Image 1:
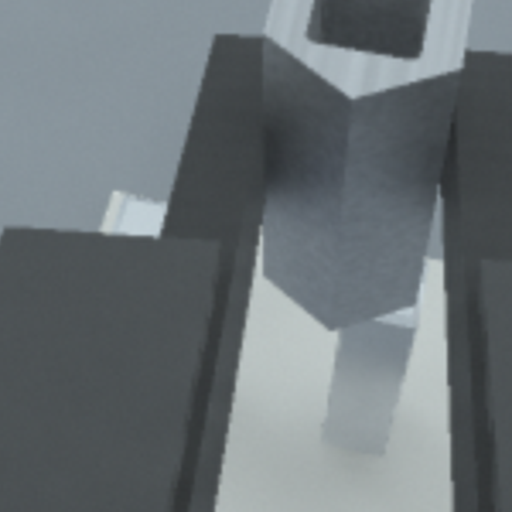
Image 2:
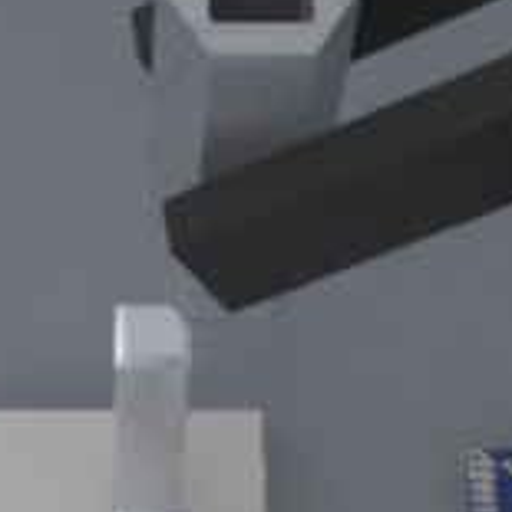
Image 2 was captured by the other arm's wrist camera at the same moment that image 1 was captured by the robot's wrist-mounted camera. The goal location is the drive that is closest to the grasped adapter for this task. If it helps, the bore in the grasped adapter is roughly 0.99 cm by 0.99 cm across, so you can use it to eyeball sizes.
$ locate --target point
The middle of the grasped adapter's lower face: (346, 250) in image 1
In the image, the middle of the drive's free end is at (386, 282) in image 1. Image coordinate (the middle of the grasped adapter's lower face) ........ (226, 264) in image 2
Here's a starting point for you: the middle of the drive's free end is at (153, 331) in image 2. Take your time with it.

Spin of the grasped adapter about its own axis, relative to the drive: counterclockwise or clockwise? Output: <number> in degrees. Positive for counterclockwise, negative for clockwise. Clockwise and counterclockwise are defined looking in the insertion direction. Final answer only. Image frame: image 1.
1
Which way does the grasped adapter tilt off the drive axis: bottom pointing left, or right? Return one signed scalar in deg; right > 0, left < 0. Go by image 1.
1
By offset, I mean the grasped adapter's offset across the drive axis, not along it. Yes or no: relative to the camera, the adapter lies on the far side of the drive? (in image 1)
No
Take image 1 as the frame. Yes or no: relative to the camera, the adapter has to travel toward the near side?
No
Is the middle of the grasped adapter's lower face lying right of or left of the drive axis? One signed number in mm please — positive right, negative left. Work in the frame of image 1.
-5
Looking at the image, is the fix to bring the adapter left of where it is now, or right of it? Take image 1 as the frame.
The fix is to bring it right.
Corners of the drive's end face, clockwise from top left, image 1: (361, 246), (423, 260), (413, 318), (349, 304)
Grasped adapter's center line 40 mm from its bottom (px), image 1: (368, 41)
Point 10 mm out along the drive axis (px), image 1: (394, 244)
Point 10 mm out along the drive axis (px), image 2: (155, 284)
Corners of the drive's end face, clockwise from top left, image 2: (121, 304), (184, 305), (184, 357), (122, 357)
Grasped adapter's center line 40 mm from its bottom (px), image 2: (255, 21)
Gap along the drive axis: 21 mm
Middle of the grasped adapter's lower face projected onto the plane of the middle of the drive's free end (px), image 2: (215, 365)
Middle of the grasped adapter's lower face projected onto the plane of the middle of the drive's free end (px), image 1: (334, 331)
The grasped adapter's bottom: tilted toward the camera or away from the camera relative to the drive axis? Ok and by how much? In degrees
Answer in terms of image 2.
Away, 1°
